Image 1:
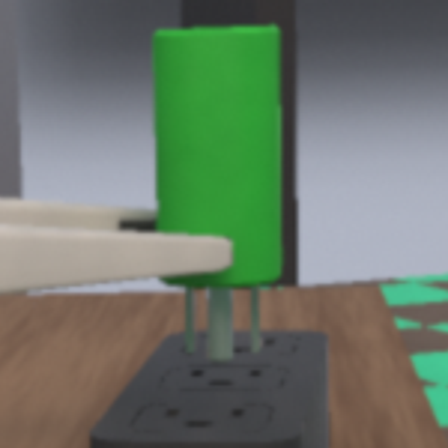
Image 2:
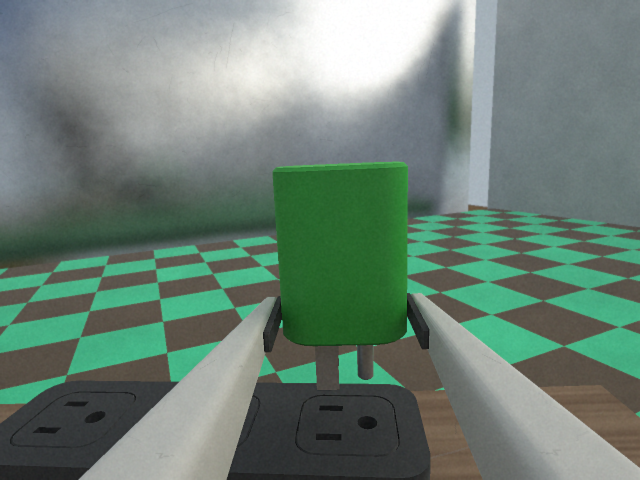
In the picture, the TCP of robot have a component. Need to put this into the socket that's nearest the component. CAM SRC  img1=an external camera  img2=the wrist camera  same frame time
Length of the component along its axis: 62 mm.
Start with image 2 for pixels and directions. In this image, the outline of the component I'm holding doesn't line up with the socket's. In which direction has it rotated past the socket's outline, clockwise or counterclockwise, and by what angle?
Counterclockwise, 3°.

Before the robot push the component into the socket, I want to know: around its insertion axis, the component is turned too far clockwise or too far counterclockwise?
Too far counterclockwise

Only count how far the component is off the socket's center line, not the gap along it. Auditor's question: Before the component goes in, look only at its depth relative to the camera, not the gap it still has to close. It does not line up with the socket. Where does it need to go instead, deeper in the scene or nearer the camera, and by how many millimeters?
Nearer the camera, 4.1 mm

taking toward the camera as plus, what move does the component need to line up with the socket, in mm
+4.1 mm
